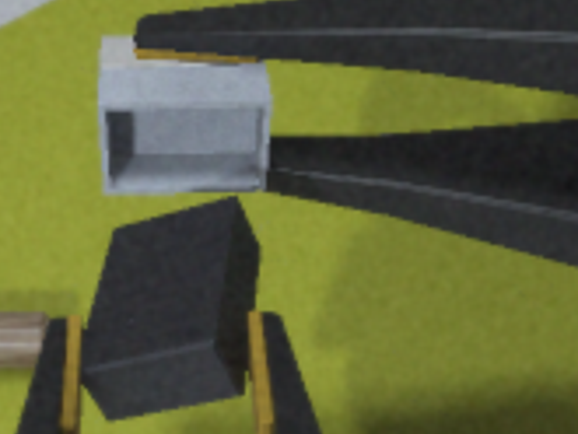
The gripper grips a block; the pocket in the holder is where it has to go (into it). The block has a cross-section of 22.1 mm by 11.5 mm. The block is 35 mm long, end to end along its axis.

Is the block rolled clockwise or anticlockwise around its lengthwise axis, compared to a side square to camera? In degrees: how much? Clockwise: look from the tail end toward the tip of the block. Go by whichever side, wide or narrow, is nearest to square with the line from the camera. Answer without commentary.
Anticlockwise, 32 degrees

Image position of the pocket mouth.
(184, 149)

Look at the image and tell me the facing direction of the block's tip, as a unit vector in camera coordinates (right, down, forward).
[0.14, -0.69, 0.71]

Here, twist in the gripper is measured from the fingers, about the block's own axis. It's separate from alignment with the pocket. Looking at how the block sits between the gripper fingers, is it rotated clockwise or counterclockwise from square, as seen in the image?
Counterclockwise

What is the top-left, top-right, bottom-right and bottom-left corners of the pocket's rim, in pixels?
(105, 110), (264, 107), (259, 186), (110, 189)

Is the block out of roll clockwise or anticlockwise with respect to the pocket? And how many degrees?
Anticlockwise, 23 degrees

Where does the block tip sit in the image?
(187, 236)

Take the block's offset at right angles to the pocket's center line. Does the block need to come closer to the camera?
Yes.

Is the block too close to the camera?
No.

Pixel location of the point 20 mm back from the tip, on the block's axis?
(171, 316)

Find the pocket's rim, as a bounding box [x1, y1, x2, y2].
[105, 107, 264, 189]

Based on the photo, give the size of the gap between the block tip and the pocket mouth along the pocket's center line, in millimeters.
17.6 mm

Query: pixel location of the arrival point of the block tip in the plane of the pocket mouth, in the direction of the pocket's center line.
(184, 173)

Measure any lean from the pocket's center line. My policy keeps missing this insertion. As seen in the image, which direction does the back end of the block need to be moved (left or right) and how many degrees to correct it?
Right, 9 degrees
